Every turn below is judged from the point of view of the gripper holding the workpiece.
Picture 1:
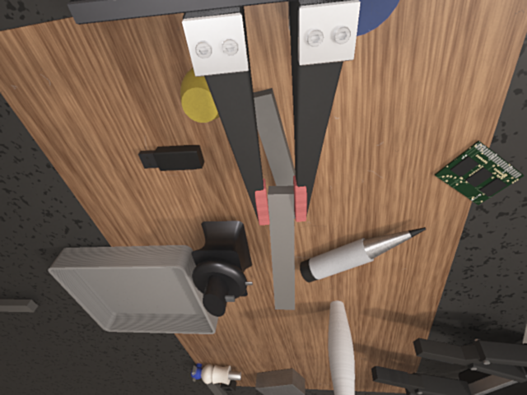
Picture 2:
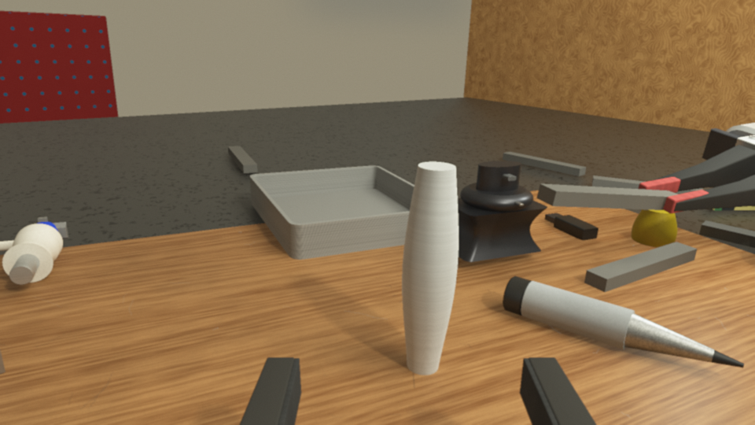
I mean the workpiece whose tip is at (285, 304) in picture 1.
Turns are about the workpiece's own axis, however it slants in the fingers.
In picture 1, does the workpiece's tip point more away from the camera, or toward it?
Away

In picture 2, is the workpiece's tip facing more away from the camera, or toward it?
Toward

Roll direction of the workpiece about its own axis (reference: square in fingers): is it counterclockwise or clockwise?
Clockwise
